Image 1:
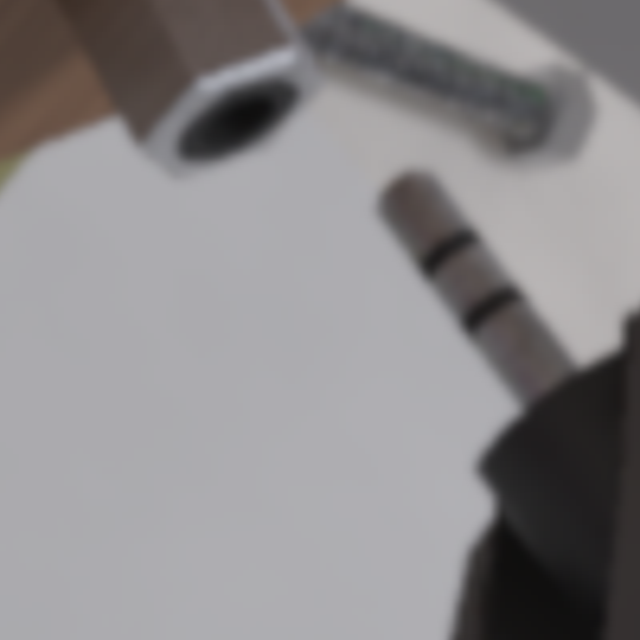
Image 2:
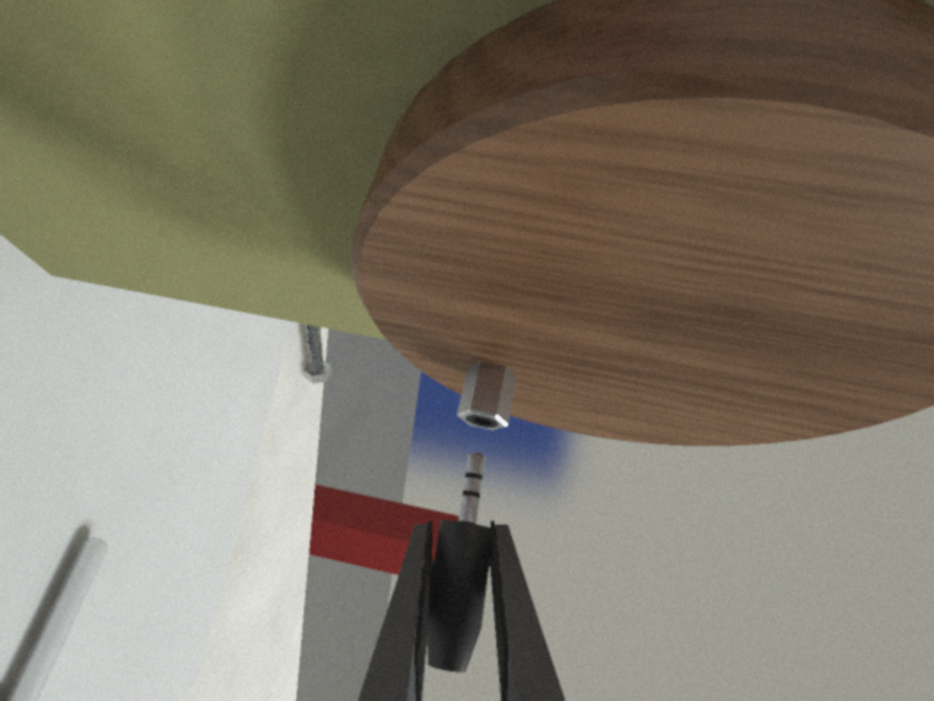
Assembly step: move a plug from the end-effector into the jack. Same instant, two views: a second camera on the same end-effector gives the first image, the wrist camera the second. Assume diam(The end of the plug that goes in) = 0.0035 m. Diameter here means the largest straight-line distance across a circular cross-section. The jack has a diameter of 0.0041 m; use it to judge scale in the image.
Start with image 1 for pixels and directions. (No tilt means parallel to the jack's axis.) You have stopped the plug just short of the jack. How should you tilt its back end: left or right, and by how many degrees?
Left, 4°
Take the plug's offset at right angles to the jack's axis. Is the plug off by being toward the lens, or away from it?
Away from the lens, 6.7 mm.
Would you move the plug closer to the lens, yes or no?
Yes
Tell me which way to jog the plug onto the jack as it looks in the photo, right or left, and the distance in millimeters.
Left, 5.0 millimeters
